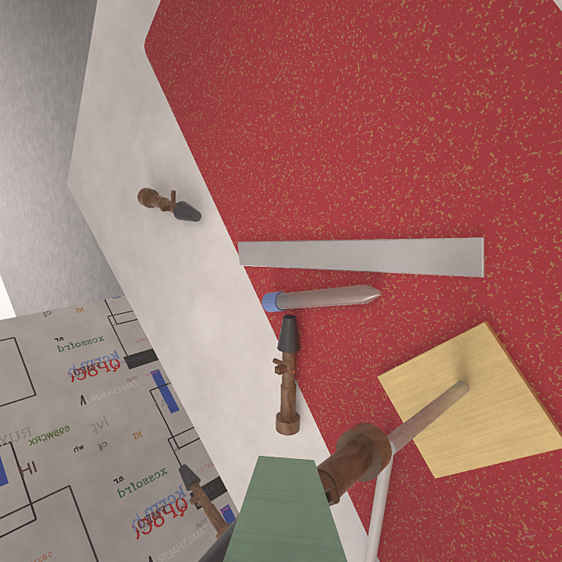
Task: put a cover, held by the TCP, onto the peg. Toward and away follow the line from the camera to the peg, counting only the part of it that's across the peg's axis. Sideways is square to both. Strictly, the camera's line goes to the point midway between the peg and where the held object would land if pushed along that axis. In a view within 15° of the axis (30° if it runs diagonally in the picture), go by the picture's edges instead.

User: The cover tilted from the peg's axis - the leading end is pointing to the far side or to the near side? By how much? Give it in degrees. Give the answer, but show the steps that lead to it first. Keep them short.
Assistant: If it were straight, the cover would be seen about 46° from end-on
It's seen about 33° from end-on
Its tail end leans 46 - 33 = 13° to the near side, so its leading end points to the far side
=> Far side, 13°
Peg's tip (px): (387, 447)
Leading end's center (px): (369, 446)
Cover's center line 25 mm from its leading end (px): (331, 478)
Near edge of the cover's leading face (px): (385, 433)
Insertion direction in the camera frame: [0.71, -0.17, 0.68]
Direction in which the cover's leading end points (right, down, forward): [0.58, -0.04, 0.81]
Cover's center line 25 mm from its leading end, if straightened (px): (319, 484)
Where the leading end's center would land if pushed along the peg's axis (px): (385, 434)
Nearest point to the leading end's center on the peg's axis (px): (372, 459)
